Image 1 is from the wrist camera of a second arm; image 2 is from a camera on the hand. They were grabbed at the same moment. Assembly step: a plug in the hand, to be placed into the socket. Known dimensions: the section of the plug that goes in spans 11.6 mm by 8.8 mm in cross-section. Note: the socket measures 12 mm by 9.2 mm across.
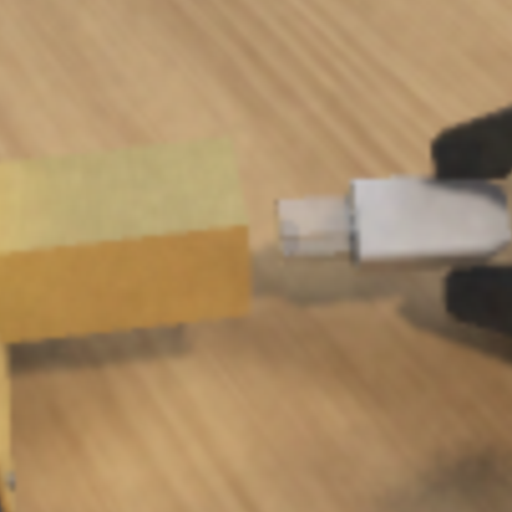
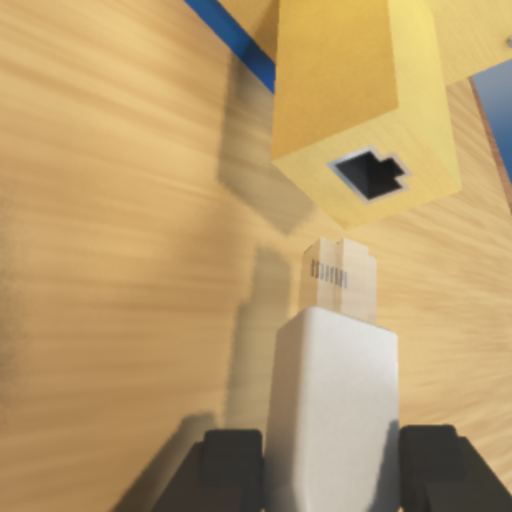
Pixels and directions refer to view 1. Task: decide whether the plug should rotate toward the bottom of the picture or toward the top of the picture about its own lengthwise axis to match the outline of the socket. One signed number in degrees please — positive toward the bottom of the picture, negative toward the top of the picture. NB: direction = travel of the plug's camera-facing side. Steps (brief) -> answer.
Across its tip, its midline runs from [275, 205] to [280, 260]
Matched to the socket, that would run from [275, 213] to [280, 253]
So it's rolled about 27° toward the bottom of the picture
=> -27

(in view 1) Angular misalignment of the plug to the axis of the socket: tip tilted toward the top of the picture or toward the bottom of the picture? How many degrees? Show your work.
Tip at [277, 232]
30 mm back along its center line: [422, 223]
If it were straight, that would be at [421, 215]
The difference has a component of 8.4 px toward the bottom of the picture
At about 4.91 px/mm, that's 8.4 / 4.91 = 1.7 mm
Its back end leans asin(1.7 / 30) = 3° that way, so its tip points toward the top of the picture
=> 3 degrees up

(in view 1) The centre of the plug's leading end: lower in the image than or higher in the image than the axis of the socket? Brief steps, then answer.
Tip at [277, 232], socket at [241, 225]
Gap along the axis ≈ 8.3 mm
Pushed straight in, it lands at [237, 237]
Its miss has a component of 11.7 px toward the bottom of the picture
Scale that way ≈ 5.09 px/mm
Offset = 11.7 / 5.09 = 2.3 mm
=> Lower

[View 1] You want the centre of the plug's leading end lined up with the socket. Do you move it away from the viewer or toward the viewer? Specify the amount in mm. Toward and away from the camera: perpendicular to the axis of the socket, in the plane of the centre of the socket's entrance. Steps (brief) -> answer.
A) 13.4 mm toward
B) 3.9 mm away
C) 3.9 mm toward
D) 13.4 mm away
View 1: tip at [277, 232], socket at [241, 225]
View 2: tip at [339, 255], socket at [369, 176]
Let g be the gap along the axis, d the offset away from view 1's camera, and s the offset downward in view 1
s ≈ 2.3 mm
In view 1 it looks 7.2 mm out along the axis: 1.0 g - 0.08 d = 7.2
In view 2 it looks 13.9 mm out along the axis: 0.78 g + 0.59 d - 0.19 s = 13.9
Solving: g = 8.3 mm, d = 13.4 mm
=> A

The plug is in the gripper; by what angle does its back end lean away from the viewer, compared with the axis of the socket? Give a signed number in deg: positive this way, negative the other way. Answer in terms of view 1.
-1

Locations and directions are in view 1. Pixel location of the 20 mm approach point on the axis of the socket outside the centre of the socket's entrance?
[343, 213]

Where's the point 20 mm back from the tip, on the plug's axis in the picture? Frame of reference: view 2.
[335, 359]

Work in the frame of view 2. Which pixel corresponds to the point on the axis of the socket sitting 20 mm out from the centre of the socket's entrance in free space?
[375, 277]

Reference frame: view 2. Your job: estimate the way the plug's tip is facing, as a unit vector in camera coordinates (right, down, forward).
[0.05, -0.76, 0.65]

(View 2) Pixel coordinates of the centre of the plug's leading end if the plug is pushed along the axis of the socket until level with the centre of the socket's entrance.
[338, 217]
